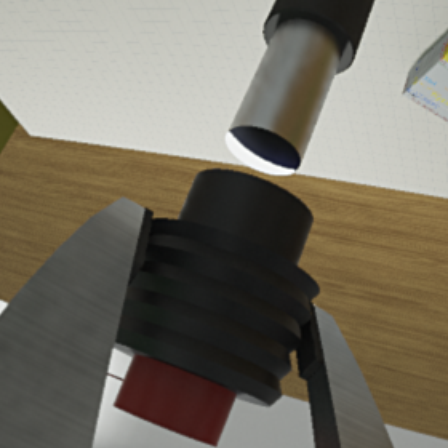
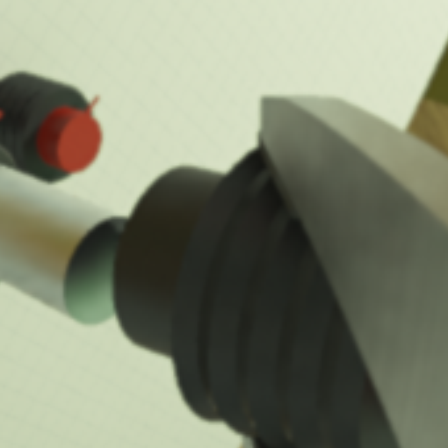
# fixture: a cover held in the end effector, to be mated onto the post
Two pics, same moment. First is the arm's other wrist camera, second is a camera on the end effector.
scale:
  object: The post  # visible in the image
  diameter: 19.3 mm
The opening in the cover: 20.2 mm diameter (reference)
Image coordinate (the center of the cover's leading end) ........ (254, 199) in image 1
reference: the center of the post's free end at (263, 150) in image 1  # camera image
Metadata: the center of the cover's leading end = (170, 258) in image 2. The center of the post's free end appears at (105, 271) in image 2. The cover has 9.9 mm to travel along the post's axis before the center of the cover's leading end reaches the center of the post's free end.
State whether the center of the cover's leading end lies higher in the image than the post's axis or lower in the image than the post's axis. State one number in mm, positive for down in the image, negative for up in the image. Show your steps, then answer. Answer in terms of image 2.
Leading end at (170, 258), post at (105, 271)
Gap along the axis ≈ 9.9 mm
Pushed straight on, it lands at (126, 238)
Its miss has a component of 38.7 px up in the image
Scale that way ≈ 6.05 px/mm
Offset = 38.7 / 6.05 = 6.4 mm
So: -6.4

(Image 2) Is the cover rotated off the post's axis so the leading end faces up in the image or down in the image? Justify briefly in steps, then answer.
Leading end at (170, 258)
30 mm back along its center line: (336, 308)
If it were straight, that would be at (324, 327)
The difference has a component of 22.7 px up in the image
At about 6.96 px/mm, that's 22.7 / 6.96 = 3.3 mm
Its rear end leans asin(3.3 / 30) = 6° that way, so its leading end points down in the image
So: down

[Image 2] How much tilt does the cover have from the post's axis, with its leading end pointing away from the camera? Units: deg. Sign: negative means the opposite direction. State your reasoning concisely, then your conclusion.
If it were straight, the cover would be seen about 54° from end-on
It's seen about 57° from end-on
Its rear end leans 57 - 54 = 3° away from the camera, so its leading end points toward the camera
So: -3

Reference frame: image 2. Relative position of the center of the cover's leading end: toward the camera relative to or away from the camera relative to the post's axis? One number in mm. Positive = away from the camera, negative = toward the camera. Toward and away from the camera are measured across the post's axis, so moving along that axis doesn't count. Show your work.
Image 2: leading end at (170, 258), post at (105, 271)
Image 1: leading end at (254, 199), post at (263, 150)
Let g be the gap along the axis, d the offset away from image 2's camera, and s the offset downward in image 2
s ≈ -6.4 mm
In image 2 it looks 8.5 mm out along the axis: 0.78 g + 0.63 d + 0.02 s = 8.5
In image 1 it looks 2.6 mm across the axis (right is positive): -0.82 d - 0.58 s = 2.6
Solving: g = 10.0 mm, d = 1.4 mm
So: 1.4

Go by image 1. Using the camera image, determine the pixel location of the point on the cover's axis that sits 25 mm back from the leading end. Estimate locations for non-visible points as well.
(216, 295)

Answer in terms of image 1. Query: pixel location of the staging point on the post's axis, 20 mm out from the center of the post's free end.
(232, 221)

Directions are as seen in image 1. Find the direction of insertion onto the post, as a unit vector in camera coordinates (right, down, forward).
[0.38, -0.84, 0.39]

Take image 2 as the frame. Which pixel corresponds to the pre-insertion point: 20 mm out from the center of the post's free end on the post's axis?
(197, 315)

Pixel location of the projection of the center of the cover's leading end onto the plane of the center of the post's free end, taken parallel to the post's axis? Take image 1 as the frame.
(267, 166)

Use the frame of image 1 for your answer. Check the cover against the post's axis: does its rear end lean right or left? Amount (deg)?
right, 2°
